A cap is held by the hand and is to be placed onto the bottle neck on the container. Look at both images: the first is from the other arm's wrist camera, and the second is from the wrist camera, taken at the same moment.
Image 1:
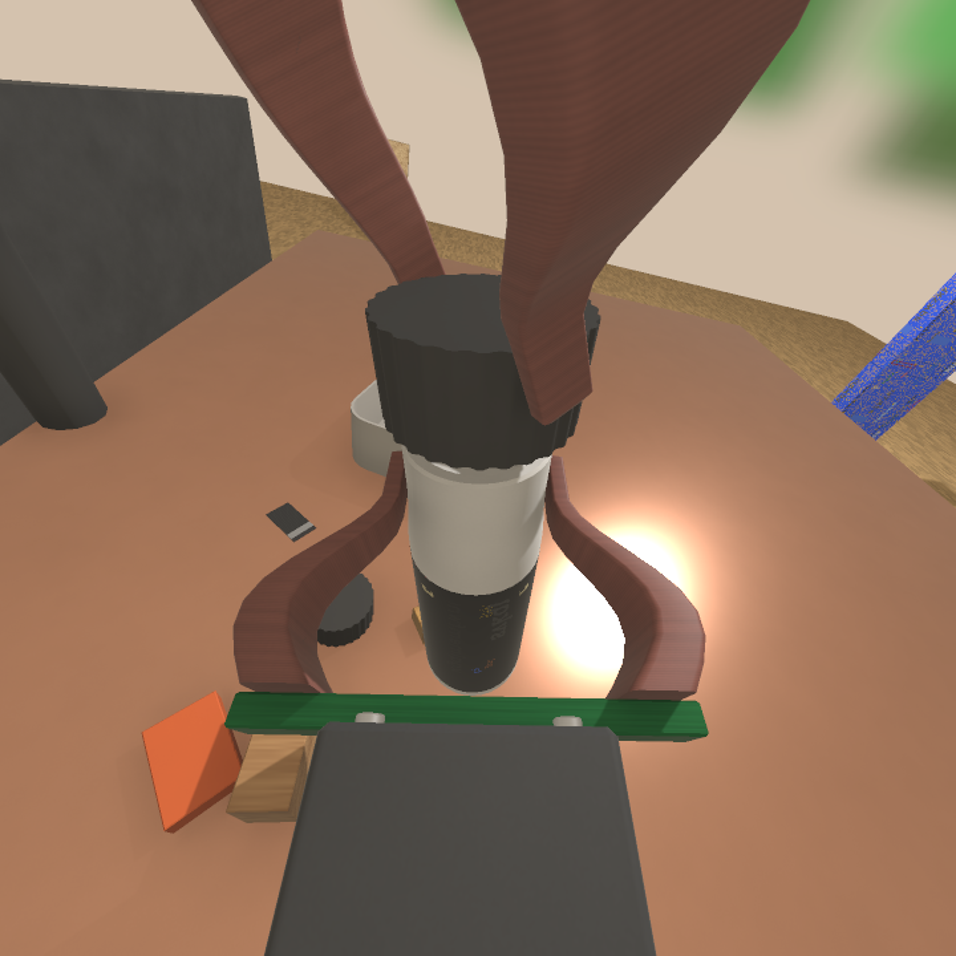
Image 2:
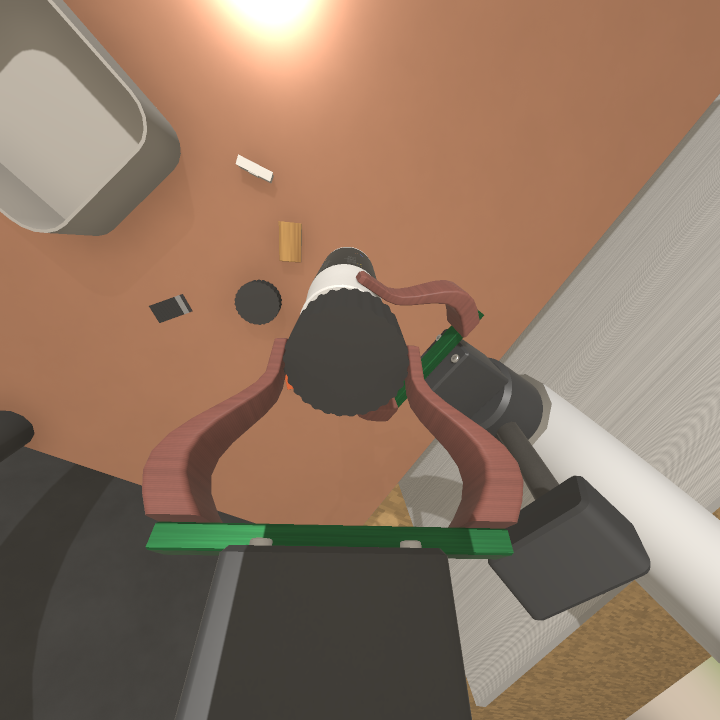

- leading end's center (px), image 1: (480, 408)
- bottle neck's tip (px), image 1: (477, 434)
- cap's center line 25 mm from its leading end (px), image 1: (483, 305)
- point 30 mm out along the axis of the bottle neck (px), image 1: (480, 326)
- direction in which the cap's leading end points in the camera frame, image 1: [-0.03, 0.75, 0.66]
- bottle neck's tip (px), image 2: (341, 328)
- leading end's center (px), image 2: (348, 340)
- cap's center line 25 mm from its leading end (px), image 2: (346, 366)
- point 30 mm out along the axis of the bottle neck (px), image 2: (338, 355)
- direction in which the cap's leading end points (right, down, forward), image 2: [-0.03, -0.46, 0.89]
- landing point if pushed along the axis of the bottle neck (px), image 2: (348, 331)
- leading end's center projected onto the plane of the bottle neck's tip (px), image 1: (479, 442)

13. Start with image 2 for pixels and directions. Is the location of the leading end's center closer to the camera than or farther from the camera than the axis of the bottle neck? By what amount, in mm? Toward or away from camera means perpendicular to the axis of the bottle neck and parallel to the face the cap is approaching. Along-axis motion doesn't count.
farther, 1 mm

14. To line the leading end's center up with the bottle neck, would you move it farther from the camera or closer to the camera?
closer
